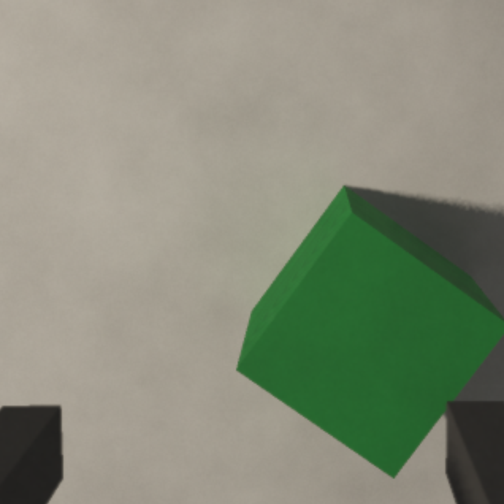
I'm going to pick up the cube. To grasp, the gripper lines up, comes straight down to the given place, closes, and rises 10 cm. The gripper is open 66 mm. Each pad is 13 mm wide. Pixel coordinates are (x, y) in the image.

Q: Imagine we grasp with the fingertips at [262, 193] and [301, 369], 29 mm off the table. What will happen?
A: A finger hits the cube on the way in.
